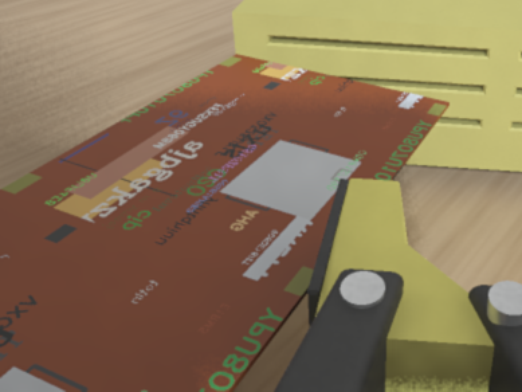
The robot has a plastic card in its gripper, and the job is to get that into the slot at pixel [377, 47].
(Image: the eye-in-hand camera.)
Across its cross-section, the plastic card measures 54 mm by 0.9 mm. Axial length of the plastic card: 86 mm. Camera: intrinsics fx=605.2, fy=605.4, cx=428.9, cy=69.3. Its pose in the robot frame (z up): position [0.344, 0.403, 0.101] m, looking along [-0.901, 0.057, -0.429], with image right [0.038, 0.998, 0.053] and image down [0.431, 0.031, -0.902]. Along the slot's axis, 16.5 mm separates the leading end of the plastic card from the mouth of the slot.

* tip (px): (337, 78)
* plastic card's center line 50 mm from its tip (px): (181, 204)
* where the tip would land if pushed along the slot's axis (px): (348, 49)
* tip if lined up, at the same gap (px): (369, 75)

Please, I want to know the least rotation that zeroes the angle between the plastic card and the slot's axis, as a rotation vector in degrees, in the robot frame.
[0, 0, 19]

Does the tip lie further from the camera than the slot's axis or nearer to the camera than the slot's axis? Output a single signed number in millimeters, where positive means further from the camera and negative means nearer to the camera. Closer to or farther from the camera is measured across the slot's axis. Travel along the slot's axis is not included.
3

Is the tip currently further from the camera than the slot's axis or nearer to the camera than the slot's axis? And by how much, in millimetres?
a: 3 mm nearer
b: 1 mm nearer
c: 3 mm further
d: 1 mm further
c

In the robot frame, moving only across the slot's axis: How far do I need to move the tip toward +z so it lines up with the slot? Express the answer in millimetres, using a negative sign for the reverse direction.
1

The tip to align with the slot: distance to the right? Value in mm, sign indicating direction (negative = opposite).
7

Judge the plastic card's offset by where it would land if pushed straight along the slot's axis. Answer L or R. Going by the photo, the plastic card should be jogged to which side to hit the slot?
R

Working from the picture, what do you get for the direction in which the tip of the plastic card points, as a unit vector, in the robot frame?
[-0.92, 0.39, 0.00]

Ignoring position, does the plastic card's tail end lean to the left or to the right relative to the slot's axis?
left

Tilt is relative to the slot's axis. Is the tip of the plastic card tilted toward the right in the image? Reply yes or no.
yes
